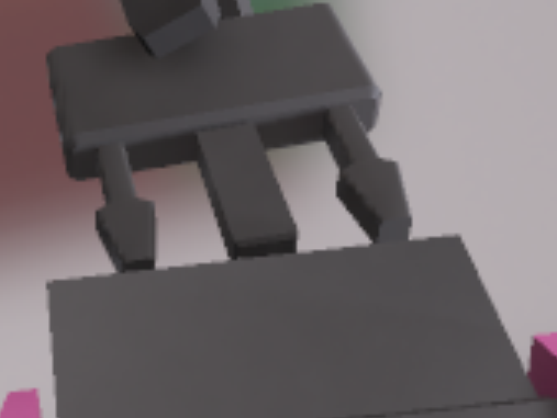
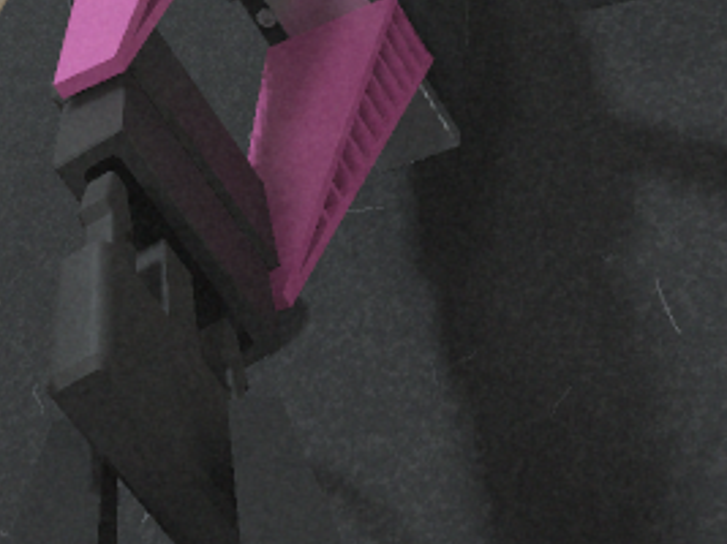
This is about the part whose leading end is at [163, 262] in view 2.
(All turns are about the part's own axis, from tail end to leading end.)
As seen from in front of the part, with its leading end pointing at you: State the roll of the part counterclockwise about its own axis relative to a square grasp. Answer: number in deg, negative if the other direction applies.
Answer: -26
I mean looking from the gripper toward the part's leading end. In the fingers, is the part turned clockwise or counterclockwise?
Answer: Counterclockwise
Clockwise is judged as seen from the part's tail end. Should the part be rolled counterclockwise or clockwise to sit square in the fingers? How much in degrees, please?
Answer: Clockwise, 26 degrees
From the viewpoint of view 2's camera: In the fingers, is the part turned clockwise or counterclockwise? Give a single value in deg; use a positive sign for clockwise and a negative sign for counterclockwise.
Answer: -26
